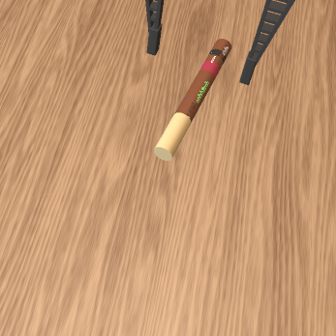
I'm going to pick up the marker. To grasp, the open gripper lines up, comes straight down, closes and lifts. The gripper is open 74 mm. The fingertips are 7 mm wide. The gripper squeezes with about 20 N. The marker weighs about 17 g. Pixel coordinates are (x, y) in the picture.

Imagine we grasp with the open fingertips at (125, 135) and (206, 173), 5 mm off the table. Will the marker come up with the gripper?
Yes.
